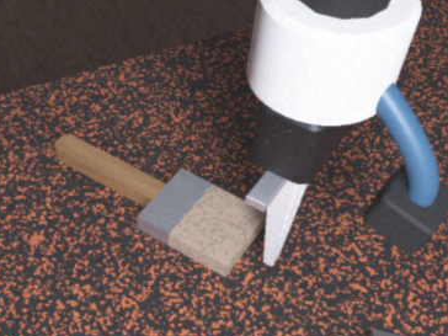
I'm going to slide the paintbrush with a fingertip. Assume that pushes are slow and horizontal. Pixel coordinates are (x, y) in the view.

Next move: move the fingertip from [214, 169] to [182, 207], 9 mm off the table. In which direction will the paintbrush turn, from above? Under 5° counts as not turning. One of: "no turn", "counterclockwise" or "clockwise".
clockwise
